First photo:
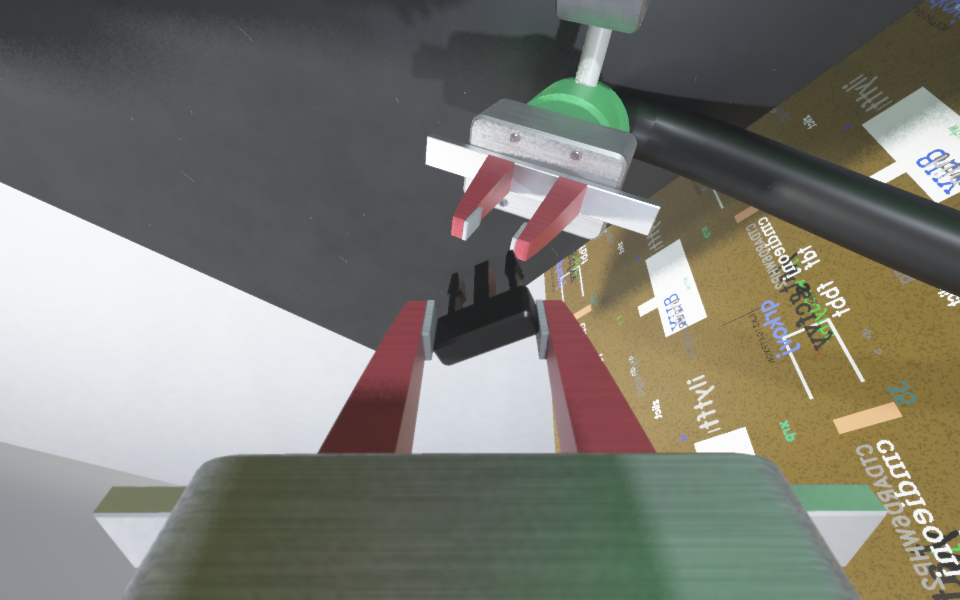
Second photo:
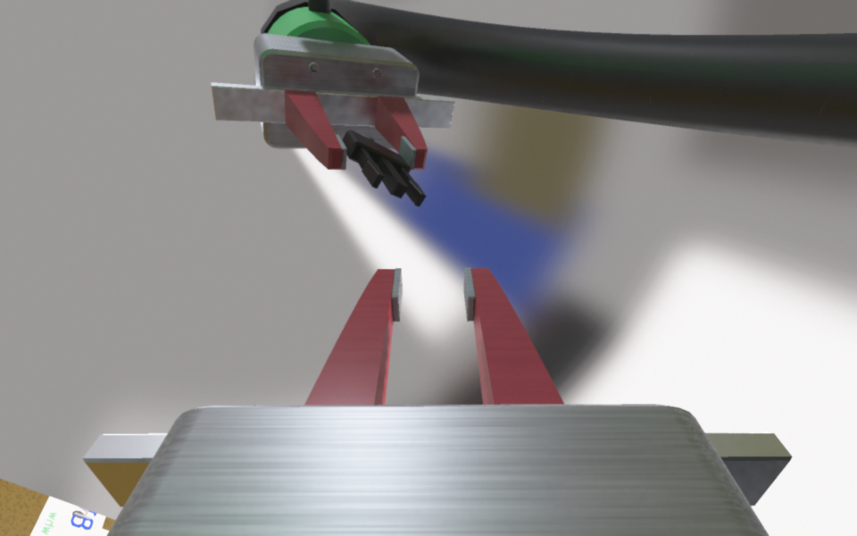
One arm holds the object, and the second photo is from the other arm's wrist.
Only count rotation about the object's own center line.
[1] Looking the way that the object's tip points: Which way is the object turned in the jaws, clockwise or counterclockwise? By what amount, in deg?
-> 24.8 degrees counterclockwise

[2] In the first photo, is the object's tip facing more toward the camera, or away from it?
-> away

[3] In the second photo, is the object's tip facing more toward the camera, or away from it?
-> toward
